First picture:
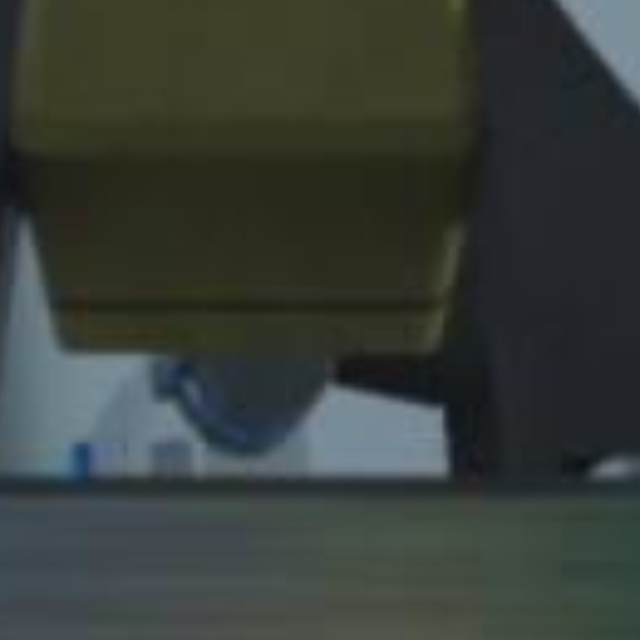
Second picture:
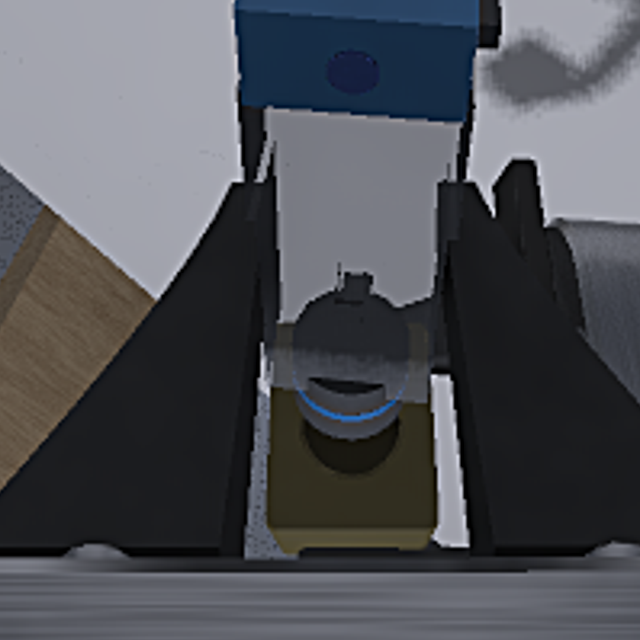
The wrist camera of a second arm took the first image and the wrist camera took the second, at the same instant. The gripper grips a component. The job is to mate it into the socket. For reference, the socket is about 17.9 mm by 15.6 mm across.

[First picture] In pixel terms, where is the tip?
(269, 339)

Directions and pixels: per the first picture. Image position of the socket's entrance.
(246, 198)

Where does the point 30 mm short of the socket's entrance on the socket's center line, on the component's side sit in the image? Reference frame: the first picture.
(246, 339)

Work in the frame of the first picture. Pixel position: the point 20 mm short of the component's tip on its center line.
(215, 415)

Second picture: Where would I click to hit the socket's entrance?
(351, 419)

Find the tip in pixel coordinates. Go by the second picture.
(349, 386)

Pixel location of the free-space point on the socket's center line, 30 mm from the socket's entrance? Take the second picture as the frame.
(350, 368)

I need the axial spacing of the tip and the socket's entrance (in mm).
30.3

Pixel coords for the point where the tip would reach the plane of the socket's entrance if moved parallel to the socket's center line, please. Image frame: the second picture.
(350, 435)

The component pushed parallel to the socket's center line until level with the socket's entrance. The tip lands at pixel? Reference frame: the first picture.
(273, 196)

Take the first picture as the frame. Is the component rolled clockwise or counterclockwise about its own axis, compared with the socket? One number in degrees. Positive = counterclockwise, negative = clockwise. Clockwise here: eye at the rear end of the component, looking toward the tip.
-6

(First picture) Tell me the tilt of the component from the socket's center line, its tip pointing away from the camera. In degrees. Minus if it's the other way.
2

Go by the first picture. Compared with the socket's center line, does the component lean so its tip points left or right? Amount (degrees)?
17° right

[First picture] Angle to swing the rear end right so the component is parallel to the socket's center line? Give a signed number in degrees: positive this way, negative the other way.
17

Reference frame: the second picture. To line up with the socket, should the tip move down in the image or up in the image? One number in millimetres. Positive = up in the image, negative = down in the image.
2.4

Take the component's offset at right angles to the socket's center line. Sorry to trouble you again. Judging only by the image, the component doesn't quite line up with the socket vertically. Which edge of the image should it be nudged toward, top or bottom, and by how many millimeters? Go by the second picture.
Top, 2.4 mm
